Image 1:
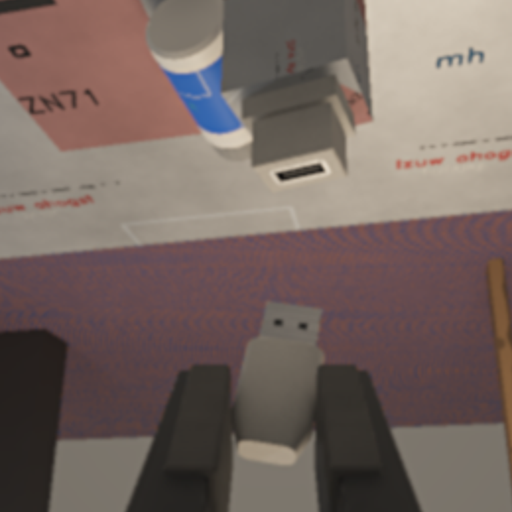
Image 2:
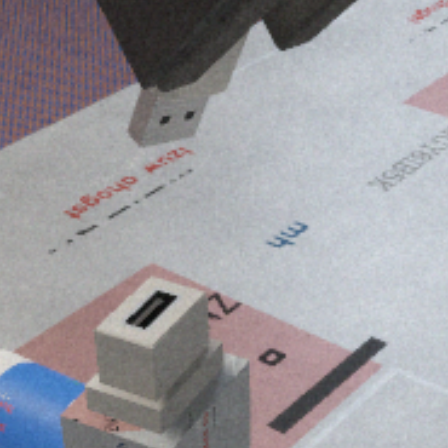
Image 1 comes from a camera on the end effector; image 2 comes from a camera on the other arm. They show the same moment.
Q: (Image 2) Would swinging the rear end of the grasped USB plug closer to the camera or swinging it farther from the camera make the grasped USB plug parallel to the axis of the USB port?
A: farther

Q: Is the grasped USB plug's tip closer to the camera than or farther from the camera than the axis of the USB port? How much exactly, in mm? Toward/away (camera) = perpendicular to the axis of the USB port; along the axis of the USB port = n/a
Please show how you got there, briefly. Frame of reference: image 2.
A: Image 2: tip at [160, 135], USB port at [151, 309]
Image 1: tip at [294, 311], USB port at [300, 172]
Let g be the gap along the axis, d the offset away from image 2's camera, and s the offset to the right in image 2
s ≈ 3.8 mm
In image 2 it looks 30.0 mm out along the axis: 0.82 g + 0.57 d - 0.01 s = 30.0
In image 1 it looks -1.8 mm across the axis (right is positive): -0.6 d - 0.8 s = -1.8
Solving: g = 38.1 mm, d = -2.1 mm
=> closer, 2.1 mm

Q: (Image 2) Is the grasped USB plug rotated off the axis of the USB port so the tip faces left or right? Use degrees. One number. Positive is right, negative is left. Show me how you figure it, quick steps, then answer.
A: Tip at [160, 135]
10 mm back along its center line: [177, 89]
If it were straight, that would be at [157, 81]
The difference has a component of 19.4 px right
At about 5.98 px/mm, that's 19.4 / 5.98 = 3.2 mm
Its rear end leans asin(3.2 / 10) = 19° that way, so its tip points left
=> -19

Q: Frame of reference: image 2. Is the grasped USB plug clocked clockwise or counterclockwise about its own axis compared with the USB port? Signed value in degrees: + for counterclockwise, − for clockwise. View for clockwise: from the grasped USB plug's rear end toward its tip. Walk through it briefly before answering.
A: Across its tip, its midline runs from [153, 126] to [167, 143]
Matched to the USB port, that would run from [149, 128] to [171, 142]
So it's rolled about 22° clockwise
=> -22
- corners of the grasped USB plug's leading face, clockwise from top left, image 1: [267, 300], [321, 308], [320, 321], [266, 313]
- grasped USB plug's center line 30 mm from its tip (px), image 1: [271, 428]
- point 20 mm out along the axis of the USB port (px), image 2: [144, 219]
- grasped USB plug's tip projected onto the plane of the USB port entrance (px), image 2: [171, 314]
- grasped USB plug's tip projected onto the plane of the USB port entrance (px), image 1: [292, 163]

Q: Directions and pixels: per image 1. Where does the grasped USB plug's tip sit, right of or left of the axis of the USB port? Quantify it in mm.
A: left, 1.9 mm
